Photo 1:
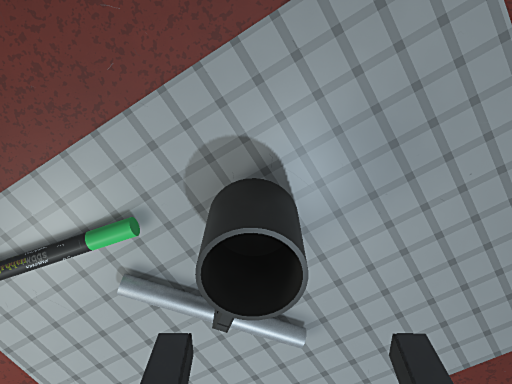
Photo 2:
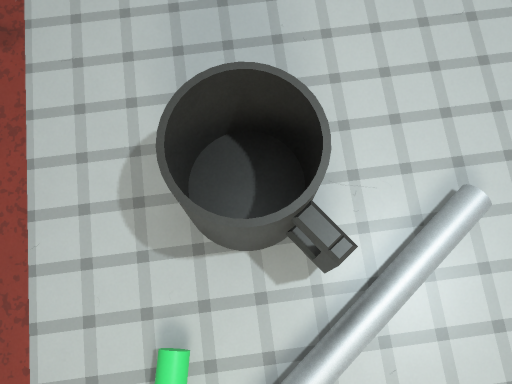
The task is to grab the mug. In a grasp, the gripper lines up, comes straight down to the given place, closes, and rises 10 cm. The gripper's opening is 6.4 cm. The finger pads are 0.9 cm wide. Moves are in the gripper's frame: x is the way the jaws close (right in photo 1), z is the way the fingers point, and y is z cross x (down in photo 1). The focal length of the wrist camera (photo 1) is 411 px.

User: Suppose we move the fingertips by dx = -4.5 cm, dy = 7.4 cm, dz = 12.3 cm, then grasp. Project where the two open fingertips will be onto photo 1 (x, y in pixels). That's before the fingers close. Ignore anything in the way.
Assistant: [160, 286] and [255, 286]

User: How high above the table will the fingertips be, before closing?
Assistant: 7.2 cm

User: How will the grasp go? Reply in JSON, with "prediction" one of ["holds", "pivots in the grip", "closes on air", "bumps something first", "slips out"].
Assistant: {"prediction": "holds"}

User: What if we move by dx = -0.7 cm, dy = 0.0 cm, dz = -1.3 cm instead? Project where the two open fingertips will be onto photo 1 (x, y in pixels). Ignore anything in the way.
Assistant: [161, 376] and [377, 377]

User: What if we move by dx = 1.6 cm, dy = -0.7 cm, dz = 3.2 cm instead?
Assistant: [245, 267] and [410, 267]

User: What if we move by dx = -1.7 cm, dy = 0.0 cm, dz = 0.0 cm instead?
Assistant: [140, 343] and [337, 344]

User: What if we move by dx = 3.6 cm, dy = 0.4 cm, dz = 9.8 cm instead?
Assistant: [286, 213] and [404, 213]

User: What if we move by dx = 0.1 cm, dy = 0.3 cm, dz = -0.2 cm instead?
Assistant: [194, 356] and [394, 356]

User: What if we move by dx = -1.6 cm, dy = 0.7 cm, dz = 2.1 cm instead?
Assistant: [160, 316] and [329, 317]
